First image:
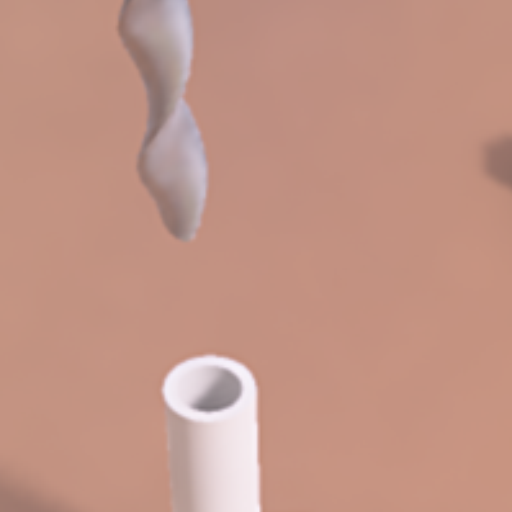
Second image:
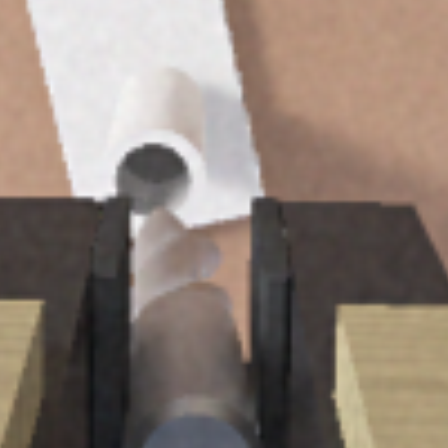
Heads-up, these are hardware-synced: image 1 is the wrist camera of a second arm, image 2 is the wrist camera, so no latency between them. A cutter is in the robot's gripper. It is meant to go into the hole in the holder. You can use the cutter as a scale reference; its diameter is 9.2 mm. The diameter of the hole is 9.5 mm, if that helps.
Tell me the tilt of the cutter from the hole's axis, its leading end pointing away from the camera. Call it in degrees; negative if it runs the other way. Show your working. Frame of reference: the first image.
If it were straight, the cutter would be seen about 50° from end-on
It's seen about 47° from end-on
Its tail end leans 50 - 47 = 3° towards the camera, so its leading end points away from the camera
=> 3
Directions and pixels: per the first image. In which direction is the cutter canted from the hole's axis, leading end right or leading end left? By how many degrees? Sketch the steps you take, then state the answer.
Leading end at (177, 219)
30 mm back along its center line: (156, 44)
If it were straight, that would be at (166, 34)
The difference has a component of 10.4 px left
At about 8.05 px/mm, that's 10.4 / 8.05 = 1.3 mm
Its tail end leans asin(1.3 / 30) = 2° that way, so its leading end points right
=> right, 2°
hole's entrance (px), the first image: (209, 388)
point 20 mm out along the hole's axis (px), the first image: (204, 283)
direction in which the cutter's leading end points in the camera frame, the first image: [0.13, 0.76, 0.64]
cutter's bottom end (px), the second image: (175, 245)
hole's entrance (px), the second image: (153, 180)
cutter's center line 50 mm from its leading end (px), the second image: (186, 360)
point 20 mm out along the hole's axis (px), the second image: (148, 220)
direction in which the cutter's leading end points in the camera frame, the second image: [-0.01, -0.14, 0.99]
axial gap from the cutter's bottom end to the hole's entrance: 30.9 mm
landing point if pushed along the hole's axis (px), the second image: (178, 181)
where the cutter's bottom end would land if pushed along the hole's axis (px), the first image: (187, 385)
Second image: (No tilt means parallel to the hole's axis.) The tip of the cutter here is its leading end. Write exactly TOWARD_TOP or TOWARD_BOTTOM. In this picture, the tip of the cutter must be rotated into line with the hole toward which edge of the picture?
TOWARD_TOP
